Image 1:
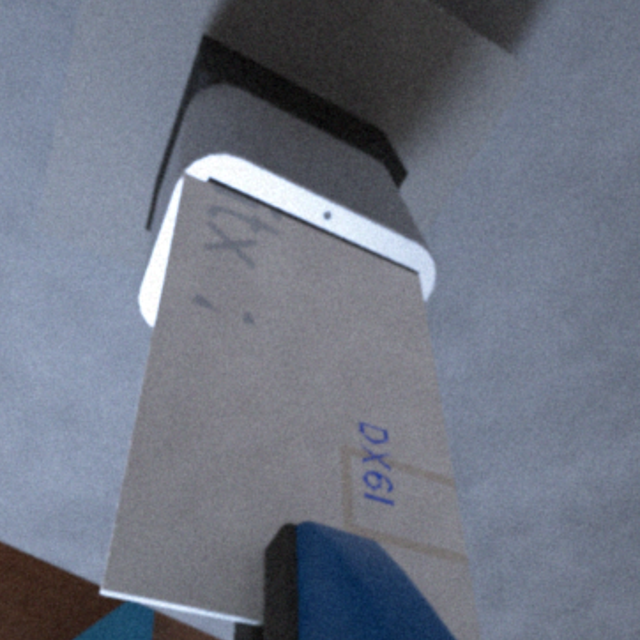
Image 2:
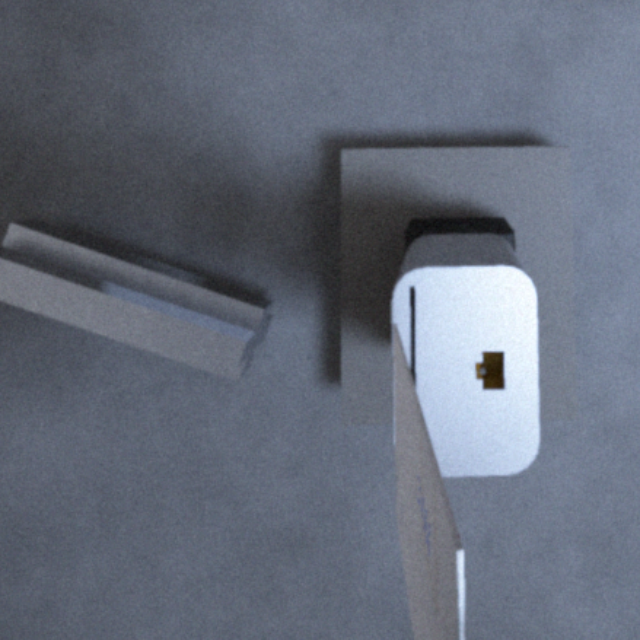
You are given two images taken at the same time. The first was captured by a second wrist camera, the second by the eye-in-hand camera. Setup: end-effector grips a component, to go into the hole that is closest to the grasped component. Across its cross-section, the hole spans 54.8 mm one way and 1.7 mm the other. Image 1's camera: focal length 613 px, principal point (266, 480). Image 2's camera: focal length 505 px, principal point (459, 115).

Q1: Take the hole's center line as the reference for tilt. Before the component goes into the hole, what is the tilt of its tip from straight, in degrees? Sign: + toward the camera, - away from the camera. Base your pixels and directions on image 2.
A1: -2°
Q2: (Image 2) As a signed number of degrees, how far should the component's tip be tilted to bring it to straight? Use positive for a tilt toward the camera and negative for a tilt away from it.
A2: +2°
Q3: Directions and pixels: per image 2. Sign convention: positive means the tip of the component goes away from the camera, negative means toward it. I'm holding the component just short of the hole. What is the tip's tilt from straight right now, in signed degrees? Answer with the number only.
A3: 2
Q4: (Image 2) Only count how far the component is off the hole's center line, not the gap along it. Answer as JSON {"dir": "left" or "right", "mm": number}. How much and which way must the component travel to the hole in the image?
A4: {"dir": "right", "mm": 3.0}
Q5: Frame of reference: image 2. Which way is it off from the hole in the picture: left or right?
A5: Left
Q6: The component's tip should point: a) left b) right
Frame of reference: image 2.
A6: b
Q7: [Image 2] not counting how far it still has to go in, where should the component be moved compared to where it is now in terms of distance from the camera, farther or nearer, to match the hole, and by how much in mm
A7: nearer, 7.0 mm
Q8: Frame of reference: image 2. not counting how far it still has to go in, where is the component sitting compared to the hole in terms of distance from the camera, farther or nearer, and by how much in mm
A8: farther, 7.0 mm
